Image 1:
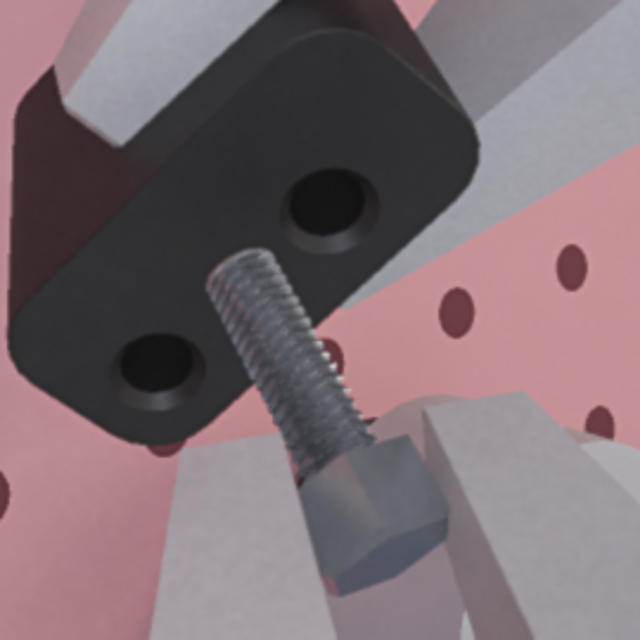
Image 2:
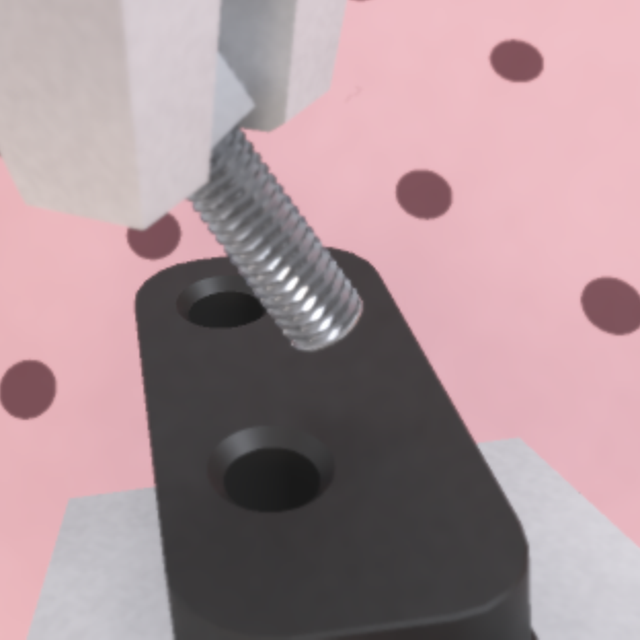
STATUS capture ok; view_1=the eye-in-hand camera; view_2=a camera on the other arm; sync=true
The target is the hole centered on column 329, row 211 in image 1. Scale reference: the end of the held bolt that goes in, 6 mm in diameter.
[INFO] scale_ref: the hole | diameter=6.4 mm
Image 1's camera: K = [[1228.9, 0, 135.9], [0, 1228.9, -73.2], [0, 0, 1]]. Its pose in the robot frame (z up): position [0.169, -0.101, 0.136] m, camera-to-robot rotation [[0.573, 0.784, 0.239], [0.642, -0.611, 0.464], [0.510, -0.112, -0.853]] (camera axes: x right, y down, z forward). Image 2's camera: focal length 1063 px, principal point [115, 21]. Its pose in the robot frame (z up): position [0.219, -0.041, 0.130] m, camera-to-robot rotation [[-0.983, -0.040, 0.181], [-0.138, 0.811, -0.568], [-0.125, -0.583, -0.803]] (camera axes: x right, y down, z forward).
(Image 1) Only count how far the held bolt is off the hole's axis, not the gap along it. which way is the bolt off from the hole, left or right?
left
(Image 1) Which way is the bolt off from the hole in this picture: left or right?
left
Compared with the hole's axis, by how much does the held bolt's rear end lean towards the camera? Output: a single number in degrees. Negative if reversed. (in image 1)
-25
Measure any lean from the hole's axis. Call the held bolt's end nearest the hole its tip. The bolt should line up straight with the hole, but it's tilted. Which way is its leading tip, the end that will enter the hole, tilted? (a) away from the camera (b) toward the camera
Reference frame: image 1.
b
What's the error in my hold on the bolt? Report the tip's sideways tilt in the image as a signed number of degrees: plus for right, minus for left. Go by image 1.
-12°
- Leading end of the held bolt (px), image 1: [239, 270]
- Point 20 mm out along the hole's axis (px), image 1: [395, 383]
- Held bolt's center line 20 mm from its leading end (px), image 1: [370, 517]
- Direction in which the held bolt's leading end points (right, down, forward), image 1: [-0.38, -0.64, 0.67]
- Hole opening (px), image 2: [270, 466]
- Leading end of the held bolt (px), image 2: [327, 322]
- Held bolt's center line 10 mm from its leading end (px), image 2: [250, 214]
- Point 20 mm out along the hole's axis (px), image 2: [243, 190]
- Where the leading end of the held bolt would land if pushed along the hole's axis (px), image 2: [333, 397]
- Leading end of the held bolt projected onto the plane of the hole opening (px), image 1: [227, 224]
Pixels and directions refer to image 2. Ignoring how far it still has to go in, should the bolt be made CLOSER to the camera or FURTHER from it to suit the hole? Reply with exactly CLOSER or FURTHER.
CLOSER
